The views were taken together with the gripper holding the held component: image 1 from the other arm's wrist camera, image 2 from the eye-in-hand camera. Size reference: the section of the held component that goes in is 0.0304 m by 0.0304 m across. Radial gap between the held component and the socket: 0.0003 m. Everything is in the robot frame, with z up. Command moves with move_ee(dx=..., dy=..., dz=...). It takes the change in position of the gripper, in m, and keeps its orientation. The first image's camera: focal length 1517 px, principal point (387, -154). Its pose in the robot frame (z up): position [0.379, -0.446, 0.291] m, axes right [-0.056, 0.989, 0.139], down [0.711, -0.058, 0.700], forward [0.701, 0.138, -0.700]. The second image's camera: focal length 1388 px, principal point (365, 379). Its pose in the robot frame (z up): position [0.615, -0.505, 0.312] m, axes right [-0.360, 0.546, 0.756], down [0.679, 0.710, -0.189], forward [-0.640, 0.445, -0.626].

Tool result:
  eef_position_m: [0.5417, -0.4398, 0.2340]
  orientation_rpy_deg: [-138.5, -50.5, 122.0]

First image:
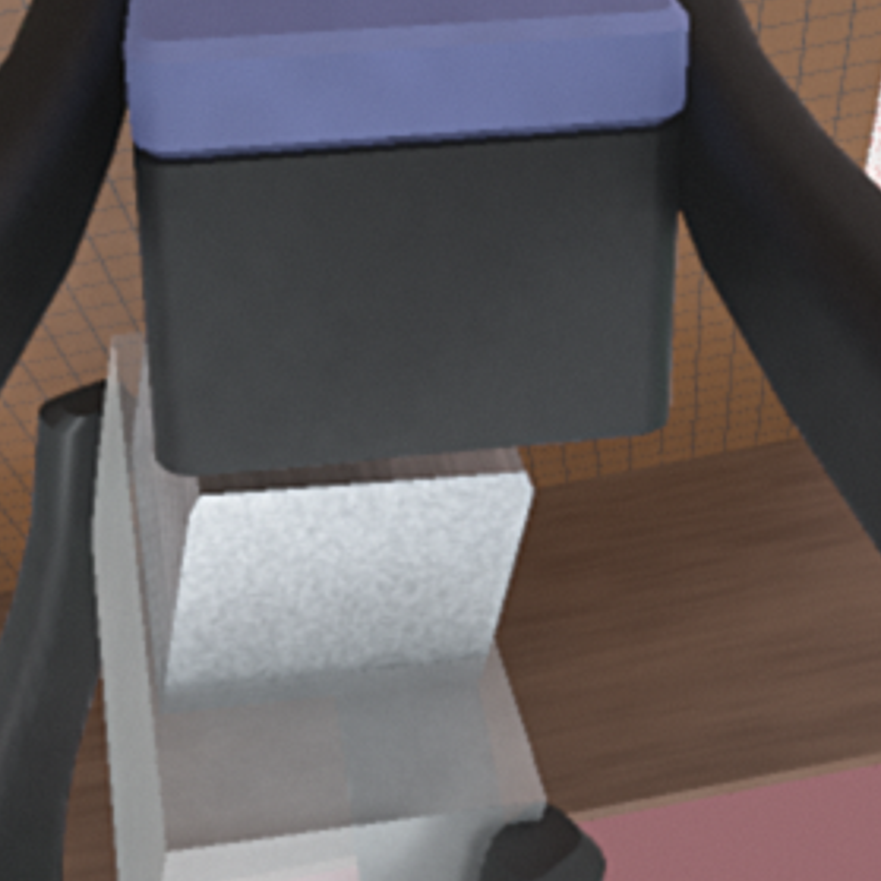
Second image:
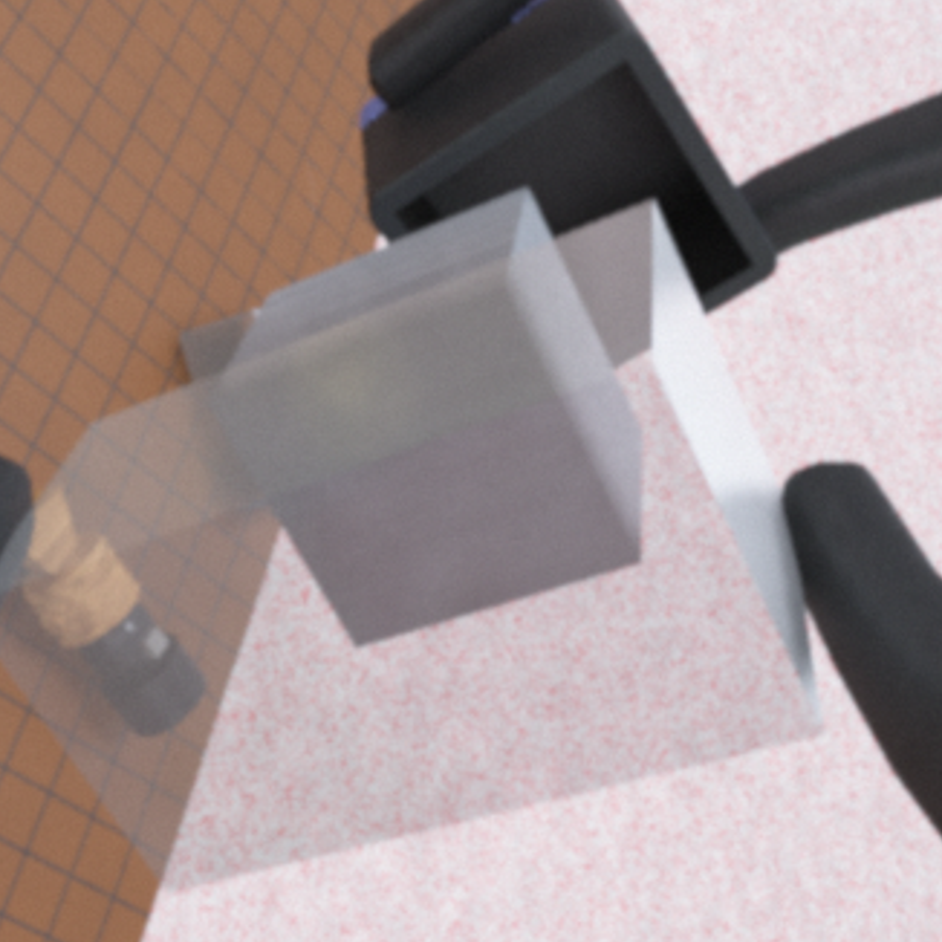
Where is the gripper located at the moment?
[0.5417, -0.4398, 0.2340]
